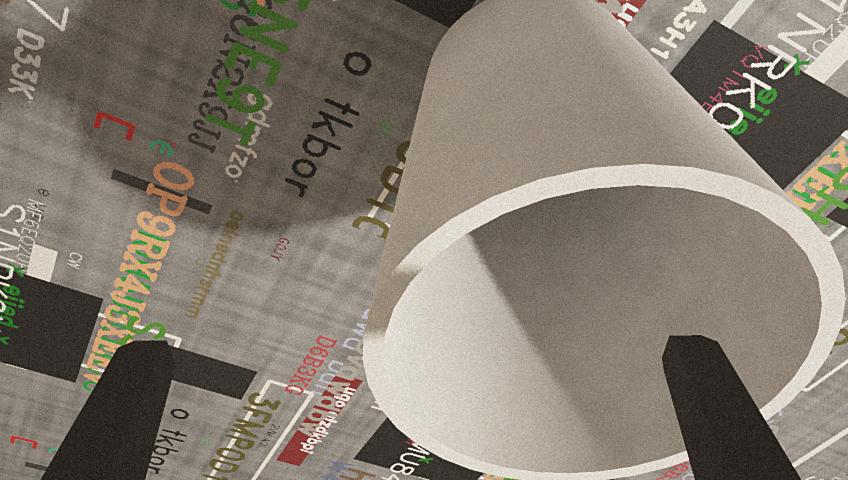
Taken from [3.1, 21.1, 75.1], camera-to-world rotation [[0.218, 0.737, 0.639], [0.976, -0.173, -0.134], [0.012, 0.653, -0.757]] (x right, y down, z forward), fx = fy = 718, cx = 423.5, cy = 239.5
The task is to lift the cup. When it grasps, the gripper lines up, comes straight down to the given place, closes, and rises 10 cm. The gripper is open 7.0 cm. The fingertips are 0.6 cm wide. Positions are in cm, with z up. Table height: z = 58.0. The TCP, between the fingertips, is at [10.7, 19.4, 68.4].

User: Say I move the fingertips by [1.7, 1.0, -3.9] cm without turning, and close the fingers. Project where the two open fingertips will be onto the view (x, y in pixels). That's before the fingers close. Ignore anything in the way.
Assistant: [306, 245] and [663, 242]

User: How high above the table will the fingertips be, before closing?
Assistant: 6.5 cm

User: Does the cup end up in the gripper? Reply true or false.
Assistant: true

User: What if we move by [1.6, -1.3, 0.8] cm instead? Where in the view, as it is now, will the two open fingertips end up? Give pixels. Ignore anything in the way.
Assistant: [123, 472] and [590, 467]

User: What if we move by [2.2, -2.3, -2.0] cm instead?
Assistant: [137, 364] and [514, 360]

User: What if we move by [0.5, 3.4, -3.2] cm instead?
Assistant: [414, 196] and [816, 193]

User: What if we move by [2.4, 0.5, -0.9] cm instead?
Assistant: [276, 395] and [682, 391]

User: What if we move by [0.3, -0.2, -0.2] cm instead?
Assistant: [169, 353] and [647, 348]
